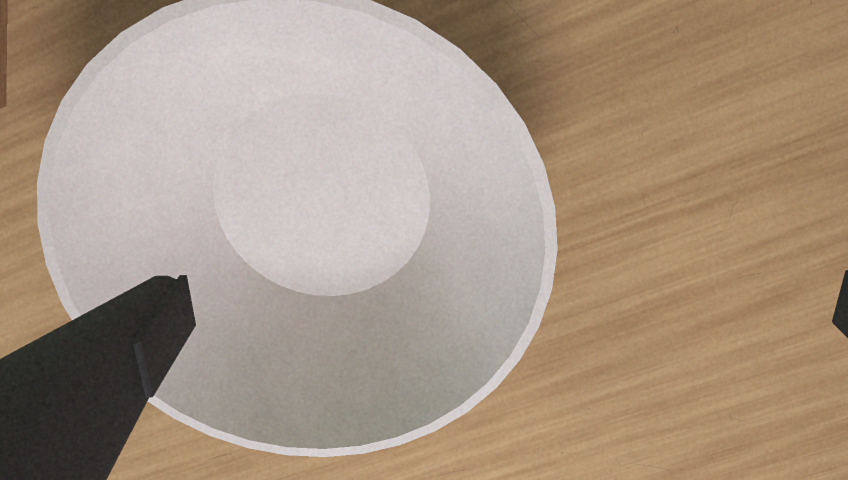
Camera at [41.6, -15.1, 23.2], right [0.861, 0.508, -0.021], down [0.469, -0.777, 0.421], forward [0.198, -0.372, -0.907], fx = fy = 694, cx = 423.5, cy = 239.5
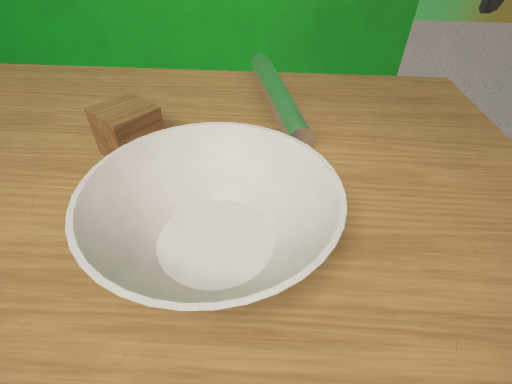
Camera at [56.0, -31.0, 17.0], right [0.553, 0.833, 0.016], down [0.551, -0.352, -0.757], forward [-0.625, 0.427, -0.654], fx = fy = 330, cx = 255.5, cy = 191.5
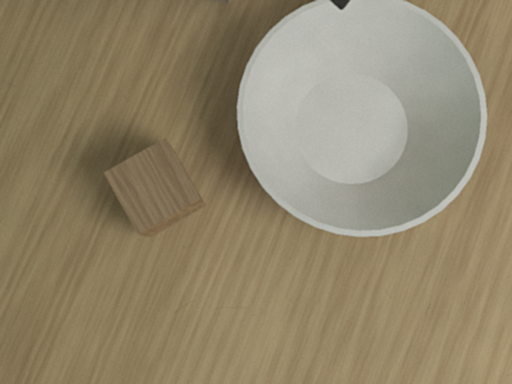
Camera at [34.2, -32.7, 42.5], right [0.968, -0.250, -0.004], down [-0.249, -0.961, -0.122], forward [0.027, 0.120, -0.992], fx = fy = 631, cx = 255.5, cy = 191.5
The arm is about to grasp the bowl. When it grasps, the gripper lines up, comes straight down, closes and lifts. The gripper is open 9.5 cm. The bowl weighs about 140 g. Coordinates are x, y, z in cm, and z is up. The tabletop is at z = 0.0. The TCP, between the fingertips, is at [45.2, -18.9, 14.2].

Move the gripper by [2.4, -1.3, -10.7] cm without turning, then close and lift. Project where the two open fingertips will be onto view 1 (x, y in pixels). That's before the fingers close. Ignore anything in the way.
[362, 192] and [678, 189]

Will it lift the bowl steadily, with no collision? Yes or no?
No
